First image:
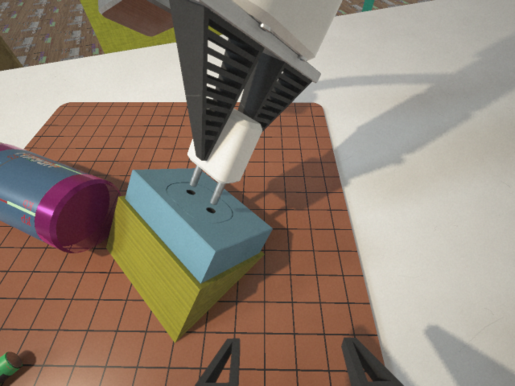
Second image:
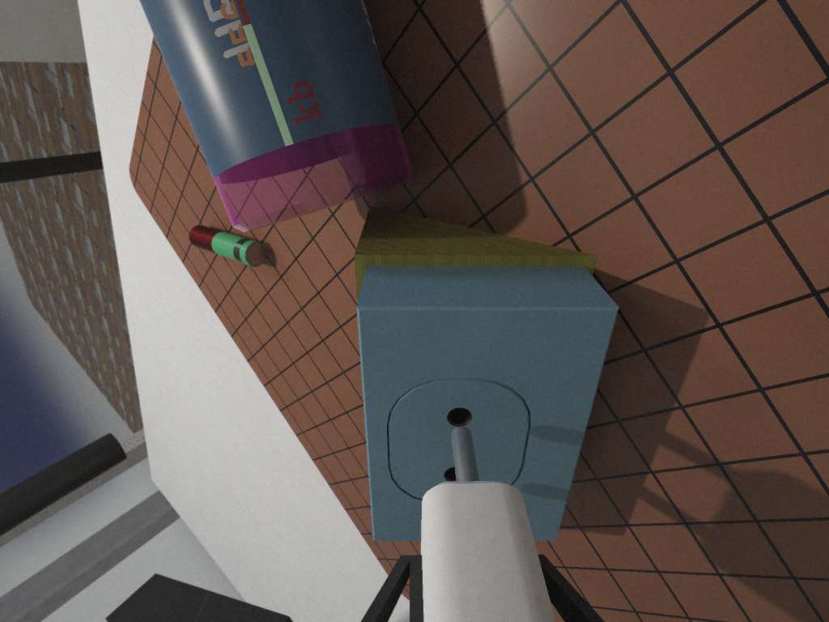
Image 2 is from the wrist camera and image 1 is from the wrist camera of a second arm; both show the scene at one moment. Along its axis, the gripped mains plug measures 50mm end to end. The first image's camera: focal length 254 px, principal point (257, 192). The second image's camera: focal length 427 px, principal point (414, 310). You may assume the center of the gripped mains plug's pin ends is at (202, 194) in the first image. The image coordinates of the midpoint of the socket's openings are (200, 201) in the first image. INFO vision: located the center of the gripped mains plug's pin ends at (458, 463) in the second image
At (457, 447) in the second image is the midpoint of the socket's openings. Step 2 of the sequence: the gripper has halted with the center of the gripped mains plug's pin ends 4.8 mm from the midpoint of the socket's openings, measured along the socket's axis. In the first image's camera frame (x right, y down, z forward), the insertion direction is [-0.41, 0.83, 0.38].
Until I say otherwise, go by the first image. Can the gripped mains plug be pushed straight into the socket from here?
Yes. It's lined up and straight, so guide it straight in.
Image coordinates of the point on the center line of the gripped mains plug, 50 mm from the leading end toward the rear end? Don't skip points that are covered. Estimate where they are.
(235, 112)
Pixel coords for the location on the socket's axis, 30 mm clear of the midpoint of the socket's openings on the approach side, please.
(218, 155)
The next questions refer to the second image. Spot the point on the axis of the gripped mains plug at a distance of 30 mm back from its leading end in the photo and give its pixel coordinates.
(476, 606)
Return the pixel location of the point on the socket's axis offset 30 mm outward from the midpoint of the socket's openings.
(472, 577)
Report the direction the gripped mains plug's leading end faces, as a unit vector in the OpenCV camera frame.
[-0.01, -0.49, 0.87]
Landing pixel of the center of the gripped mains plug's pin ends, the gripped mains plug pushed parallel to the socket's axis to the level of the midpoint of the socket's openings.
(456, 446)
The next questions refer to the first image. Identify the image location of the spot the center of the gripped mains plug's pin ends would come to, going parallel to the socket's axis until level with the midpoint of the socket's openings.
(200, 200)
